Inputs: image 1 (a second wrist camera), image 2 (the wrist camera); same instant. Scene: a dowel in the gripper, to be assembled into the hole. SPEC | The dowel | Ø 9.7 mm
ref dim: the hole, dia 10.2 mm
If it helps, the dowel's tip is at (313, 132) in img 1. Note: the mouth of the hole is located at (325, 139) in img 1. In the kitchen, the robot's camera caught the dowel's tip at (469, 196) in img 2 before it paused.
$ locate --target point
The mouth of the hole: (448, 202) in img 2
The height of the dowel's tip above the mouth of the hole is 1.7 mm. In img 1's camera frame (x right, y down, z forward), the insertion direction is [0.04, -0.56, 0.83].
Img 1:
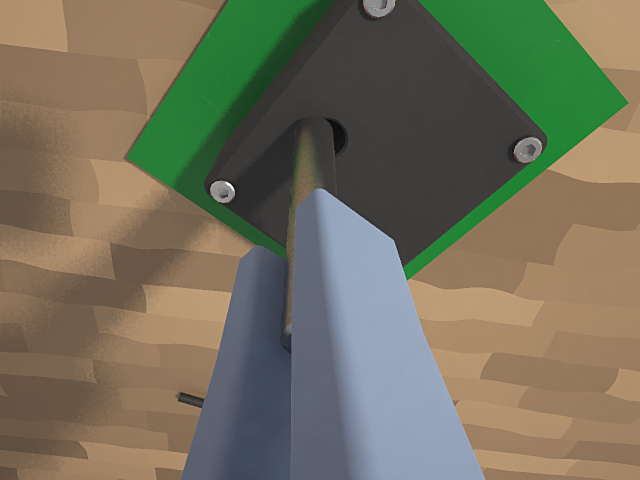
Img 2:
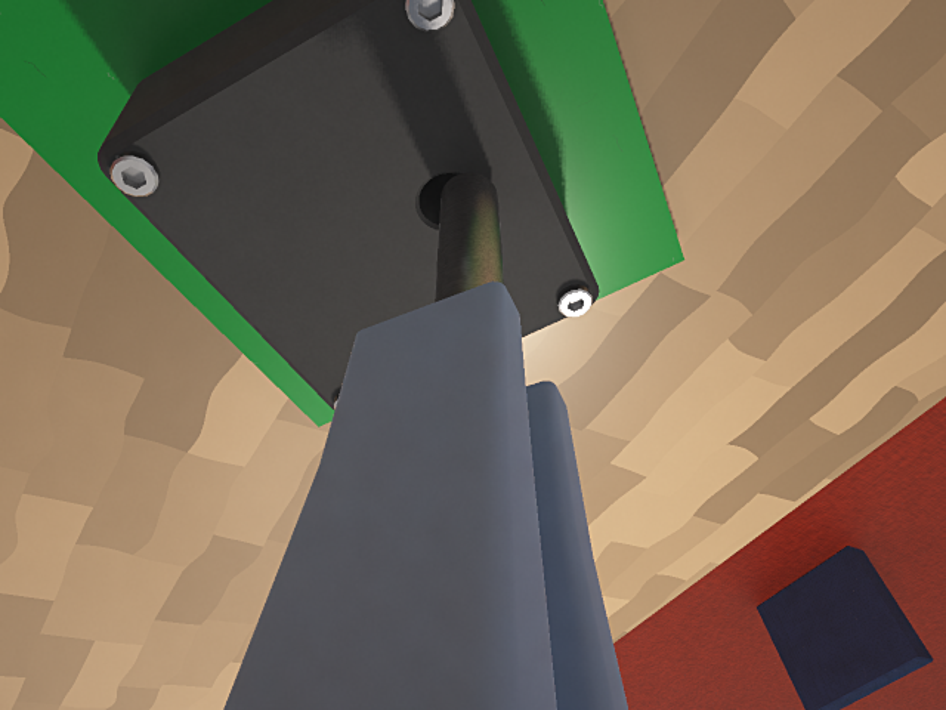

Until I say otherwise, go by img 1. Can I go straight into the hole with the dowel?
No. Swing the dowel's rear end 3° to the left and 7° nearer to the camera, pivoting on its leading end. Move the dowel 3.2 mm to the right and 2.2 mm further from the camera. Then guide it straight in.
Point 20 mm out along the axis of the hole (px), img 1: (323, 173)
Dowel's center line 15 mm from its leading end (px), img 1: (313, 164)
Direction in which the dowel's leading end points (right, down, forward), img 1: [-0.01, -0.66, 0.75]
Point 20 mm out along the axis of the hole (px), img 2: (463, 268)
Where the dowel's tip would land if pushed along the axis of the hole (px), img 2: (468, 191)
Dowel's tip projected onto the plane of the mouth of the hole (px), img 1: (314, 130)
